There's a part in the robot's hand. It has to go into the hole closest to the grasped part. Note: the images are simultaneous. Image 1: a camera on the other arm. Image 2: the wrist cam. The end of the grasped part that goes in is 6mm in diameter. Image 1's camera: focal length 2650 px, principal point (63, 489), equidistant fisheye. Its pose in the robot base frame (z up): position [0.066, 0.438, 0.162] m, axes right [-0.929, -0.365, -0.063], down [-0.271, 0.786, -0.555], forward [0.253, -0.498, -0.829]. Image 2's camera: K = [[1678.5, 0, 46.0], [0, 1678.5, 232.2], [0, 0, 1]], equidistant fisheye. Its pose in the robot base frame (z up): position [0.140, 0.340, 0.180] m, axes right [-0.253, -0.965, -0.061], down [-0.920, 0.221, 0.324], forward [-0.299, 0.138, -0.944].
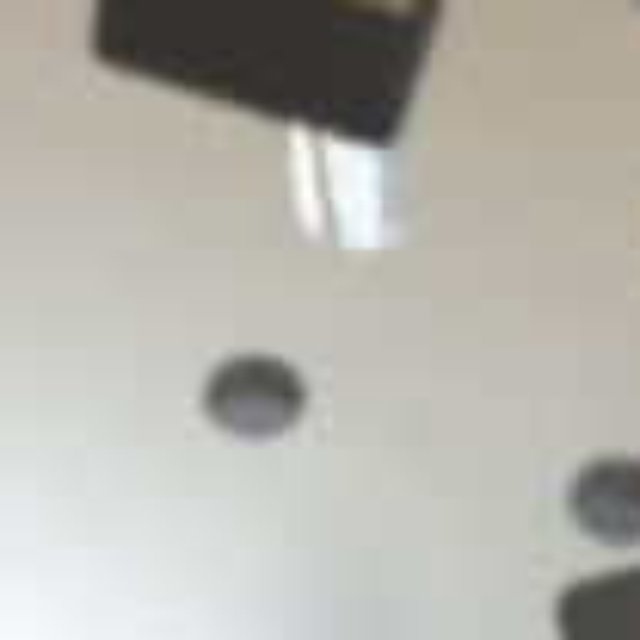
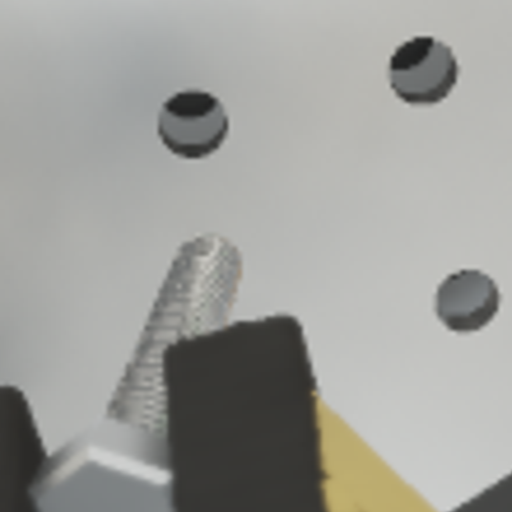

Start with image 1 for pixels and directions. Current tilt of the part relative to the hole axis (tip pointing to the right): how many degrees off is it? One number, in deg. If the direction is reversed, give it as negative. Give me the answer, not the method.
3
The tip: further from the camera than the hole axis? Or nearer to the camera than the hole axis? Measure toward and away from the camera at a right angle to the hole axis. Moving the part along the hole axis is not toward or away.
Nearer
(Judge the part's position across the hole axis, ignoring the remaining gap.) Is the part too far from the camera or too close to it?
Too close to the camera, by 2.5 mm.
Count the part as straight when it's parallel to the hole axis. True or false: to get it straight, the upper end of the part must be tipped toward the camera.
False
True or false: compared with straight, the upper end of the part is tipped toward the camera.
True
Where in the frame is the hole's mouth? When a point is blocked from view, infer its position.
(253, 396)
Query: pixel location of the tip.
(357, 210)
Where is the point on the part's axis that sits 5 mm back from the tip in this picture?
(354, 164)
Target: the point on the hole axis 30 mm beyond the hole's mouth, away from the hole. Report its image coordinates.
(250, 68)
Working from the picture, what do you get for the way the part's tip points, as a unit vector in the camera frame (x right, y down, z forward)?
[0.12, 0.40, 0.91]
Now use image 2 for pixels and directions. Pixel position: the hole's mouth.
(192, 124)
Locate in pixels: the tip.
(209, 264)
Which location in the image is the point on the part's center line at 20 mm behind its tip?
(169, 367)
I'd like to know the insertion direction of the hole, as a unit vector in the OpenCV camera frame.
[0.06, -0.32, 0.94]
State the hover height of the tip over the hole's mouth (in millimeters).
21.2
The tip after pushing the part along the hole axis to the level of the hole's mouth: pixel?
(202, 188)
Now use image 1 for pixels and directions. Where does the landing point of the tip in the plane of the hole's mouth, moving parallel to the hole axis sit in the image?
(348, 430)
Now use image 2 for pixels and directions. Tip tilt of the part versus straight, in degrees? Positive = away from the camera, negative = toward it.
-2°
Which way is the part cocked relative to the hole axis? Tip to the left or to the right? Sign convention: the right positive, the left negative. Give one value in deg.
10
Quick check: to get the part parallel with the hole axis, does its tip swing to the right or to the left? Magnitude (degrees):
10° left
